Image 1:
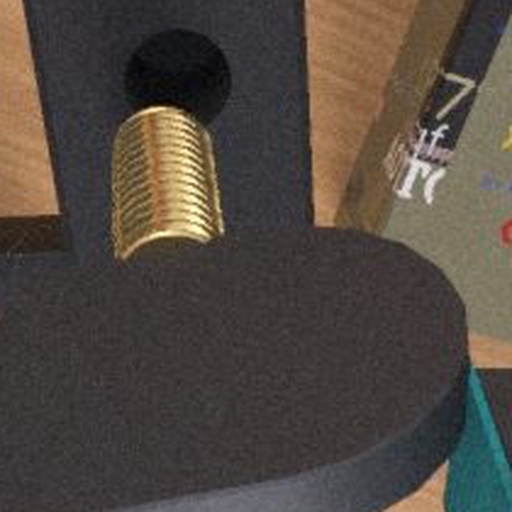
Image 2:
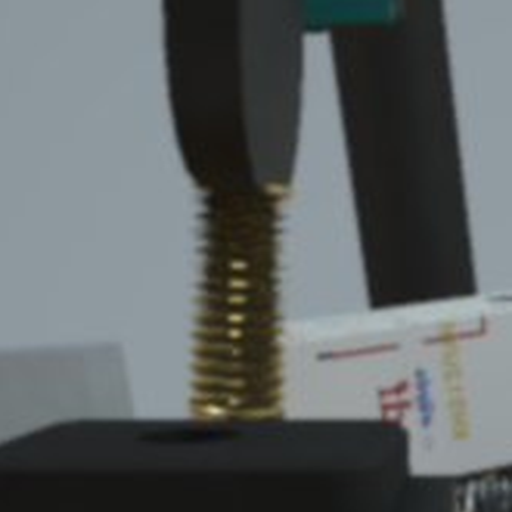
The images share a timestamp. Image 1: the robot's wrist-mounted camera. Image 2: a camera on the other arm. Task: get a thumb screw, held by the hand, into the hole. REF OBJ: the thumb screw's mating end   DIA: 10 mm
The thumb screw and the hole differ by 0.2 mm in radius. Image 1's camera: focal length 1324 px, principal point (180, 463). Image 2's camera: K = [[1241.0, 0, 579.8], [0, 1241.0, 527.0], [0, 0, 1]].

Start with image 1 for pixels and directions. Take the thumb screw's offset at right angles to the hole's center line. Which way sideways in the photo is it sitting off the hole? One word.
left
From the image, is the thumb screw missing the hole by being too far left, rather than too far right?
Yes
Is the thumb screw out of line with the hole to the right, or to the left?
left
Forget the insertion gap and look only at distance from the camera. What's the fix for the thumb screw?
Move it toward the camera.
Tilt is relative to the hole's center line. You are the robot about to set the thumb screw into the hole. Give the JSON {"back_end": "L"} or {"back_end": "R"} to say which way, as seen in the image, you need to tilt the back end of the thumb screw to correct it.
{"back_end": "L"}
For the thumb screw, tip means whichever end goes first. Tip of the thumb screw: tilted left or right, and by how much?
Left by 2°
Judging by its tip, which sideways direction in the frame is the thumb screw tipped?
Left
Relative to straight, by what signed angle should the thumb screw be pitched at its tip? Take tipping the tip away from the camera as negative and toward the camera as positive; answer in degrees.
-4°
